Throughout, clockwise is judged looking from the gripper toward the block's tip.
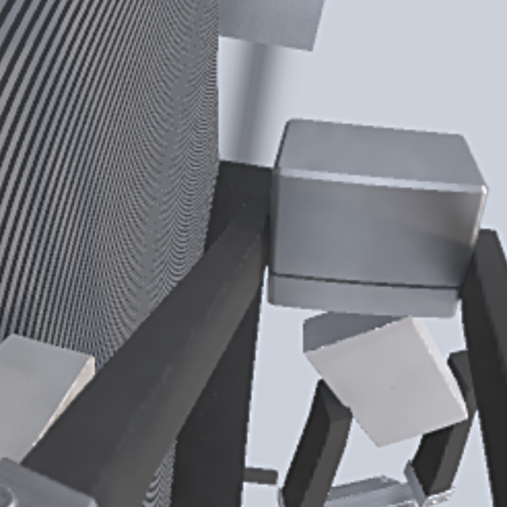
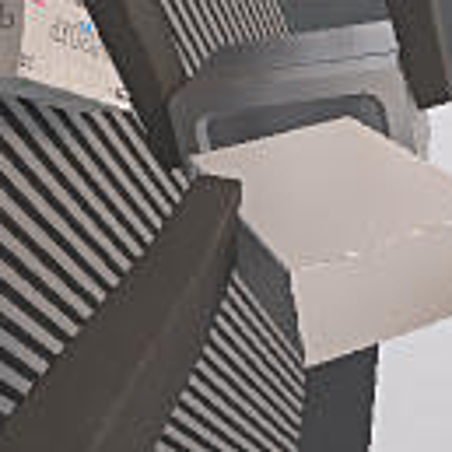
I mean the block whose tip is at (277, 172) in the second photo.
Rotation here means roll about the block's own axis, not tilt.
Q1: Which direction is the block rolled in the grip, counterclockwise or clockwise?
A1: counterclockwise
